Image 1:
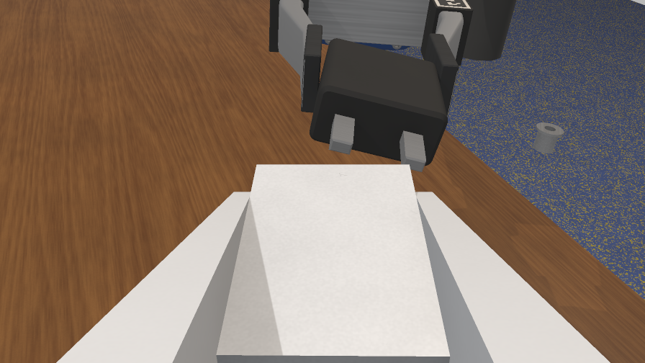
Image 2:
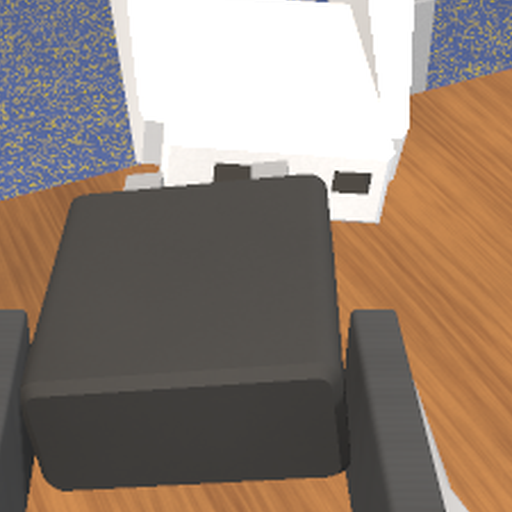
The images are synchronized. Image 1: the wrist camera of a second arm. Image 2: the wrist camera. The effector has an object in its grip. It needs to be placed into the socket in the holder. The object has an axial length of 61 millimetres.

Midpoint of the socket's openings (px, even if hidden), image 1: (322, 181)
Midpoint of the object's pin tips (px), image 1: (377, 156)
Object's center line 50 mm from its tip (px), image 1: (377, 85)
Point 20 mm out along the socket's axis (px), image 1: (323, 146)
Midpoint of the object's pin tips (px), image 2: (208, 175)
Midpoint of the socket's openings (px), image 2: (292, 178)
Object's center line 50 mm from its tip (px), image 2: (189, 378)
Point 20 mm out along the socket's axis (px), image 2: (302, 245)
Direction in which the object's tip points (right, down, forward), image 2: [0.07, -0.54, 0.84]
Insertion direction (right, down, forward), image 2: [0.00, -0.54, 0.84]
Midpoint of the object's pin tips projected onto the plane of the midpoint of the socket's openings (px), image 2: (207, 153)
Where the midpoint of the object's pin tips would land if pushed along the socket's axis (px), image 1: (379, 169)
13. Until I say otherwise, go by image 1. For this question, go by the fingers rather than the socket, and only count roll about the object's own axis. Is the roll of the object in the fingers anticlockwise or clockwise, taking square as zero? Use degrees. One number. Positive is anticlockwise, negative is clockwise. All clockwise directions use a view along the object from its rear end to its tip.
8.9
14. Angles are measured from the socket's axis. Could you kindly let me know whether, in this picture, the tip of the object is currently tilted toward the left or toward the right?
The tip is tilted toward the left.
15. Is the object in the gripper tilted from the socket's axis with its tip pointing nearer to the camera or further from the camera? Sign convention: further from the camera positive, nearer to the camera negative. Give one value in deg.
-0.3
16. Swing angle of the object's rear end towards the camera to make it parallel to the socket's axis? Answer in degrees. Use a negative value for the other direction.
0.3
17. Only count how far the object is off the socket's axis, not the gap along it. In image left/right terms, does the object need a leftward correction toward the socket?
Yes
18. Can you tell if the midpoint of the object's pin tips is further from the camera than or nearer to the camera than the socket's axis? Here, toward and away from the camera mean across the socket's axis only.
Nearer
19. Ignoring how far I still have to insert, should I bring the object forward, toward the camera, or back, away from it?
I should bring it back.
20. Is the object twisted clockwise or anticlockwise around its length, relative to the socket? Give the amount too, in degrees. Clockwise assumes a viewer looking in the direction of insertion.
Anticlockwise, 13.6°
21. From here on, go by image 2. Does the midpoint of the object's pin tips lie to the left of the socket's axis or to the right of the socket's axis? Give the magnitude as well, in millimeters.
Left, 15 mm
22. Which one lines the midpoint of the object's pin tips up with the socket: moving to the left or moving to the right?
Right
